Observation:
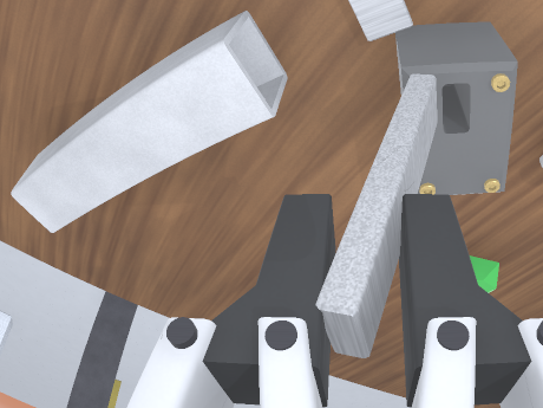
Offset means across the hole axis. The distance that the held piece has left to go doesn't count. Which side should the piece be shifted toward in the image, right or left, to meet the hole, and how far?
Right, 8.0 mm

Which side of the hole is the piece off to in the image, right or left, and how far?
Left, 8.0 mm

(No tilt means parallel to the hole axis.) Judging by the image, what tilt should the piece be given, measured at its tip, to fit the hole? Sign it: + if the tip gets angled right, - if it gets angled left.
-16°

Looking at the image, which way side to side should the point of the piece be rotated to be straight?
Left

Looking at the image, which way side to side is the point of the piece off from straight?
Right

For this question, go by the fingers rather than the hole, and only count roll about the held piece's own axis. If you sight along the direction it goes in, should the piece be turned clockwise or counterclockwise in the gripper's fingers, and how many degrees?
Clockwise, 7 degrees

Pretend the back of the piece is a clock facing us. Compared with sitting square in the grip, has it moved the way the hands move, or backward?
It has moved backward, 7°.

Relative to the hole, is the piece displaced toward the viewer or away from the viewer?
Toward the viewer

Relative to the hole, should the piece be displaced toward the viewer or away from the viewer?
Away from the viewer

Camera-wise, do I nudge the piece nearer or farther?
farther
